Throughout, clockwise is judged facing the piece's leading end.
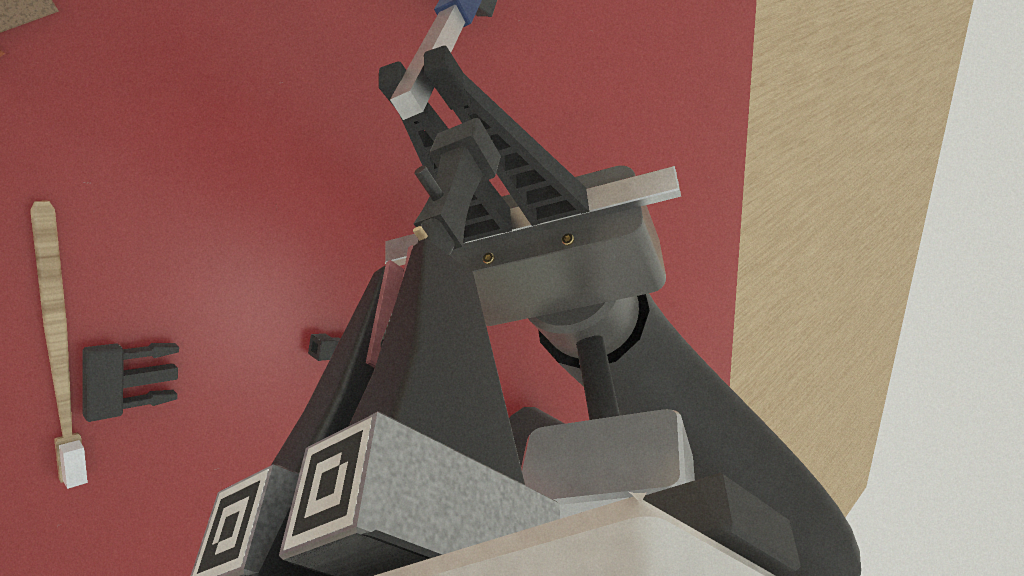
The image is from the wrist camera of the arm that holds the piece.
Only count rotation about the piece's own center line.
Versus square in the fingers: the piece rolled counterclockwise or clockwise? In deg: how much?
Counterclockwise, 14.2 degrees
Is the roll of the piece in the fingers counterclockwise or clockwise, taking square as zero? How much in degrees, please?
Counterclockwise, 14.2 degrees
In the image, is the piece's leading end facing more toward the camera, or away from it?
Away
